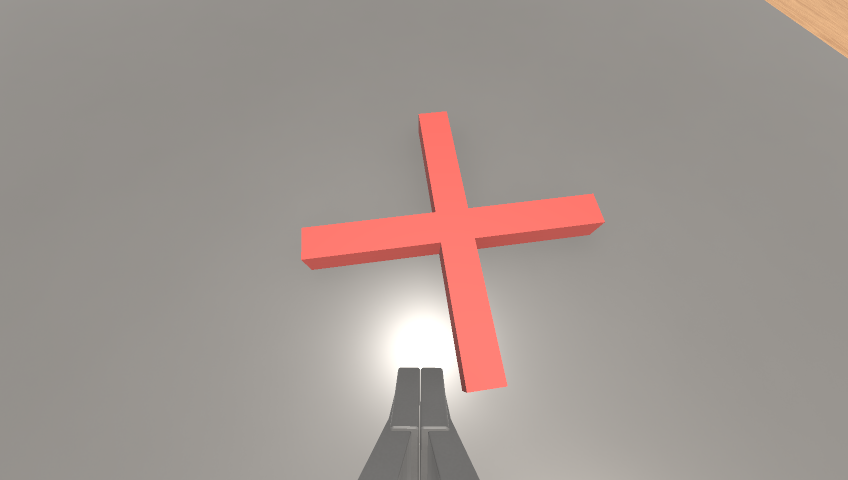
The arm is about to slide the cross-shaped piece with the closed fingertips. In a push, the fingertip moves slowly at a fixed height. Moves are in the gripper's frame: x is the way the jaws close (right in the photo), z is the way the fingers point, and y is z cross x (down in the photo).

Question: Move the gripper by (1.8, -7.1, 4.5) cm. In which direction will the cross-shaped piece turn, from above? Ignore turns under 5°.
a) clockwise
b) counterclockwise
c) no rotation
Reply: c

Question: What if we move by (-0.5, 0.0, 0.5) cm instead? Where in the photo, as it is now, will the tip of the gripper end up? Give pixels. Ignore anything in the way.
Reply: (409, 383)
